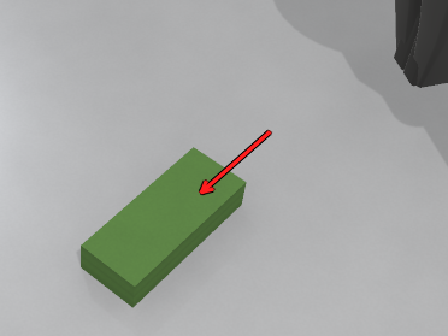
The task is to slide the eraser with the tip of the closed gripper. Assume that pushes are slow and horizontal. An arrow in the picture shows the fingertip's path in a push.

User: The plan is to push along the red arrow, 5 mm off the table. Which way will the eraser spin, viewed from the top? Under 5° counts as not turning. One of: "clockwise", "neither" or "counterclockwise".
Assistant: neither
